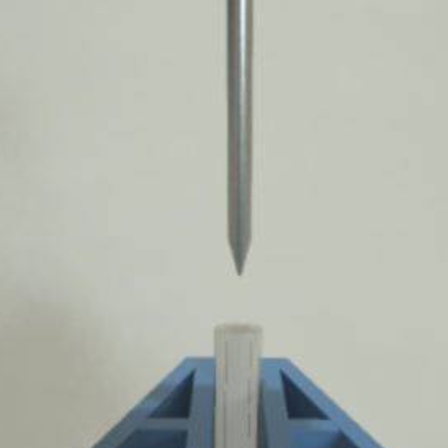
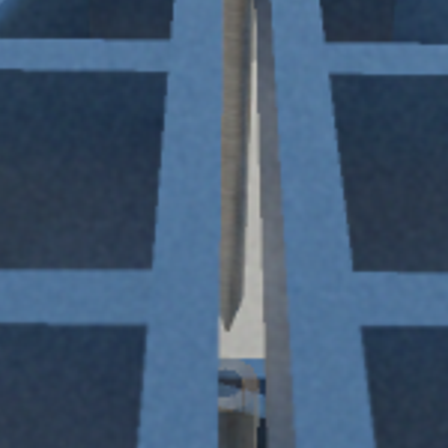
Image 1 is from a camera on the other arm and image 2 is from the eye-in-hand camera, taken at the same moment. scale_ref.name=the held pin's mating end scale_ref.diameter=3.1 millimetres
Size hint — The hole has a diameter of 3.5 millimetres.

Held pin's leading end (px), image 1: [239, 275]
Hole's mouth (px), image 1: [238, 328]
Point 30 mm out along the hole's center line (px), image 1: [242, 86]
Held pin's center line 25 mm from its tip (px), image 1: [239, 65]
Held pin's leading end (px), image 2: [227, 329]
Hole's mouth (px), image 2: [225, 383]
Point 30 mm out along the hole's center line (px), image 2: [226, 140]
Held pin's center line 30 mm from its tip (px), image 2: [234, 79]
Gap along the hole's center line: 7.1 mm
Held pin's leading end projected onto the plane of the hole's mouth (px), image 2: [227, 383]
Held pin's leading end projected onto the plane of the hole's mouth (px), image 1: [238, 328]
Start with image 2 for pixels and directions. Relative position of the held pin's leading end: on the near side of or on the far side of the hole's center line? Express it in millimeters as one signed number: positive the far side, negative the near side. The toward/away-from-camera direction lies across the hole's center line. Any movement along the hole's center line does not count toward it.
0.0
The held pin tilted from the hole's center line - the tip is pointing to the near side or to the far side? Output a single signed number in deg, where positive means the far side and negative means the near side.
1
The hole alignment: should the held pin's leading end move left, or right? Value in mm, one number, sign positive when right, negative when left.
-0.1
